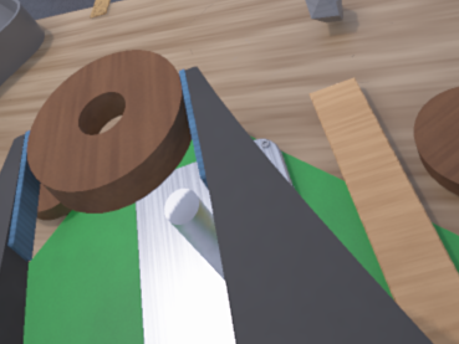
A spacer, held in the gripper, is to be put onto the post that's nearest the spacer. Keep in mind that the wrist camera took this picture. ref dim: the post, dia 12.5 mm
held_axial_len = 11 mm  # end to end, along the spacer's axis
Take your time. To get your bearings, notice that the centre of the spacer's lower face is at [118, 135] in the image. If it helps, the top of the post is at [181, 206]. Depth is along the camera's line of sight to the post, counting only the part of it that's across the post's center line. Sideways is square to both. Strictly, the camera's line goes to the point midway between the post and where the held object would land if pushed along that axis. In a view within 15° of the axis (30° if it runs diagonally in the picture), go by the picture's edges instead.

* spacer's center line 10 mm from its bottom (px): [102, 114]
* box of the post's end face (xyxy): [164, 188, 199, 224]
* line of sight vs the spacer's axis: 47°
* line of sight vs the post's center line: 37°
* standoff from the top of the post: 42.1 mm
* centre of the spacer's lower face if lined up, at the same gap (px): [120, 135]
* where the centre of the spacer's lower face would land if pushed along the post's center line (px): [180, 206]

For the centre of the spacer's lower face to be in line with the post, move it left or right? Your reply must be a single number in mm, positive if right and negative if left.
0.4

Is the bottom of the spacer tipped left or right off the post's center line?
left

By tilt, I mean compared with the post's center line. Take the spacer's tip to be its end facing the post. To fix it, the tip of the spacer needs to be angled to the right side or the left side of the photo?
It needs to be angled to the right side.
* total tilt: 3°
